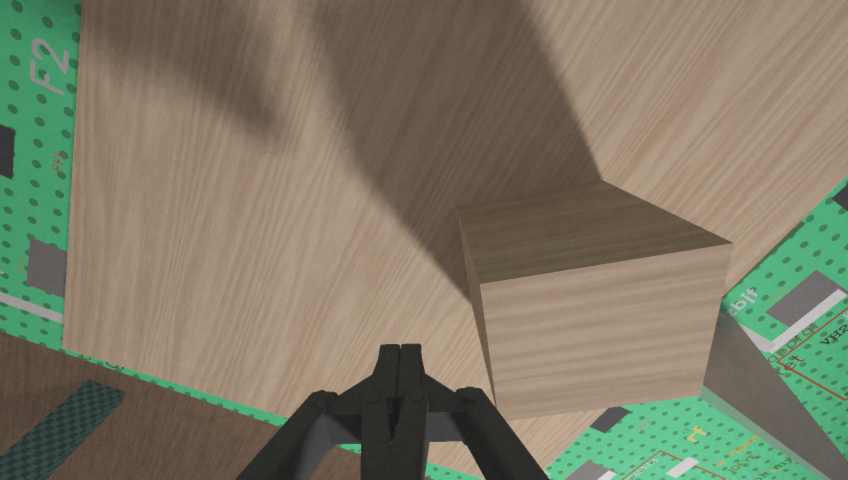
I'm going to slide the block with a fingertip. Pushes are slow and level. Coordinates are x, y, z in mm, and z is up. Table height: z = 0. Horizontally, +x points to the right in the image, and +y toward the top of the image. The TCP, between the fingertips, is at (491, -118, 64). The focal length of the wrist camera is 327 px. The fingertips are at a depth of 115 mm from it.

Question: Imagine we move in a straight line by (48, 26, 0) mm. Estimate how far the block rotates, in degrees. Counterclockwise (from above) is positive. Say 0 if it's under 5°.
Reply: -22
